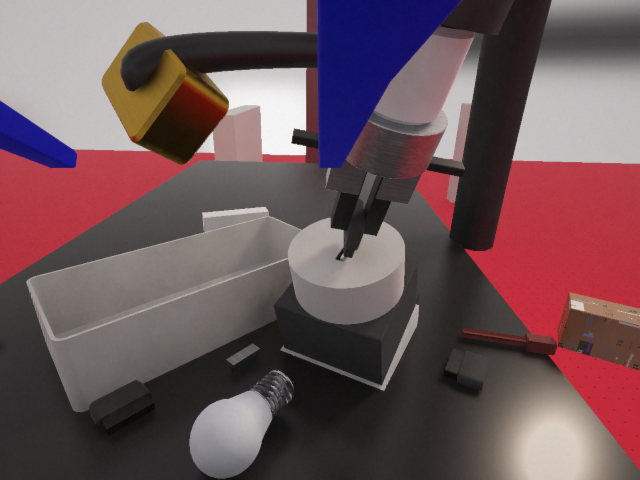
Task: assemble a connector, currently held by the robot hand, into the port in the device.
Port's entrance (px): (348, 247)
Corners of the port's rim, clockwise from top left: (352, 235), (360, 236), (343, 261), (335, 259)
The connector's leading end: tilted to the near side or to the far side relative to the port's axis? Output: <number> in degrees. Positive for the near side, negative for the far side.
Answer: -9
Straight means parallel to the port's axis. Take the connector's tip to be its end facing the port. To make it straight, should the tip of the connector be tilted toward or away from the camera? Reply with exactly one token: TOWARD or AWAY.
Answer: TOWARD
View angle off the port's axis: 52 degrees
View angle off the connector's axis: 47 degrees
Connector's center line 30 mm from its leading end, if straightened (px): (345, 210)
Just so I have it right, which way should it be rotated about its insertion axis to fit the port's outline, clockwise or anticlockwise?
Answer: Clockwise
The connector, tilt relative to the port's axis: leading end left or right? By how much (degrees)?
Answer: Left, 17 degrees
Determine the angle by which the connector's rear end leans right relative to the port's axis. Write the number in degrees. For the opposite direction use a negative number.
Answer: 17
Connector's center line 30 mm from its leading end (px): (357, 214)
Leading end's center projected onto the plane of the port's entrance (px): (348, 247)
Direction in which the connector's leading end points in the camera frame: [-0.19, 0.69, 0.70]
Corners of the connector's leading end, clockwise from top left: (343, 227), (351, 228), (352, 258), (343, 256)
